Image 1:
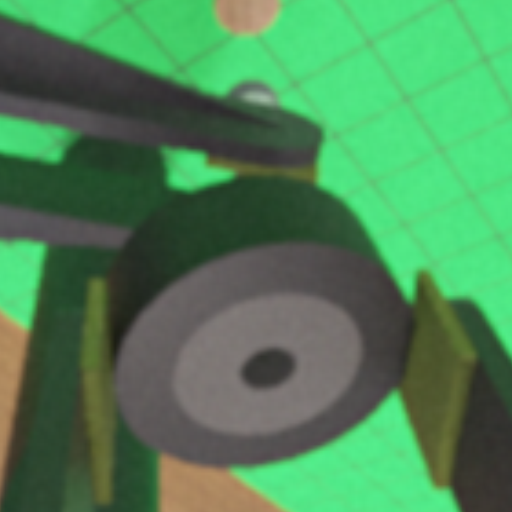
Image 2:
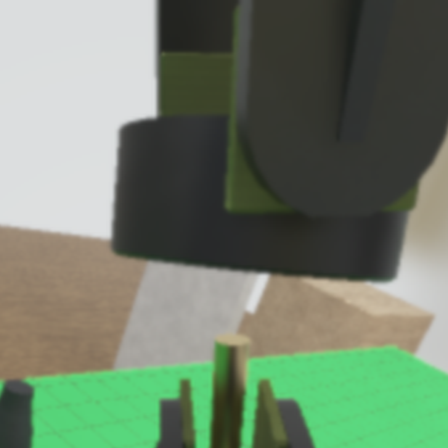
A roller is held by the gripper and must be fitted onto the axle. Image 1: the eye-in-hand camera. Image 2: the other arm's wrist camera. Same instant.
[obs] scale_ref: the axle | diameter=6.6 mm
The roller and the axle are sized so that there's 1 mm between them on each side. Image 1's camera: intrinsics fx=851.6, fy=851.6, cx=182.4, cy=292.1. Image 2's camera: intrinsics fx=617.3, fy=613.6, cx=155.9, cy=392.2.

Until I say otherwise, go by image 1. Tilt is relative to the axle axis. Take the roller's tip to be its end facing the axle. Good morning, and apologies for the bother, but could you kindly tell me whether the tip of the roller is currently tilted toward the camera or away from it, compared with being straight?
Toward

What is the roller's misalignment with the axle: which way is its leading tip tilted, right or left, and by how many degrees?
Left, 7 degrees

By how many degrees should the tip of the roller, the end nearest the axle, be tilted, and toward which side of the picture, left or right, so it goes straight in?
7° to the right

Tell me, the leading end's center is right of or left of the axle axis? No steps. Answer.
left

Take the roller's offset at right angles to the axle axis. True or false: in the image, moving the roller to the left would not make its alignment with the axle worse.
False

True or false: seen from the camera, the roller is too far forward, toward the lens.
True

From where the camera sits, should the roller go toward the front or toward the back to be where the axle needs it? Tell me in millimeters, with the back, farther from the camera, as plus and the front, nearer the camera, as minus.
+2.9 mm
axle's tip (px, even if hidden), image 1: [287, 245]
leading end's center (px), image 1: [240, 290]
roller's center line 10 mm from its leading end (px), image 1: [254, 330]
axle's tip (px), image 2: [232, 339]
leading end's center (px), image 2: [249, 266]
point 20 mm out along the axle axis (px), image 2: [239, 230]
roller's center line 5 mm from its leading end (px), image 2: [253, 235]
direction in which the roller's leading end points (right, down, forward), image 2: [-0.09, 0.96, 0.25]
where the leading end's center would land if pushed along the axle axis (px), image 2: [242, 357]
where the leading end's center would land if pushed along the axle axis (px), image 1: [233, 242]

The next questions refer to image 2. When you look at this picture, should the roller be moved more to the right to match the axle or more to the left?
left

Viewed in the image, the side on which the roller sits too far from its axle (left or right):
Right

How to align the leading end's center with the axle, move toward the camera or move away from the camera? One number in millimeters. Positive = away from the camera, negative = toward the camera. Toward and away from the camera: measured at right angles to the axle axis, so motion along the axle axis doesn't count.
9.5

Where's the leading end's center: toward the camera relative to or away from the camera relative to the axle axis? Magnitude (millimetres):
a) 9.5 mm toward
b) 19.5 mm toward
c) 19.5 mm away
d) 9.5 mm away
a
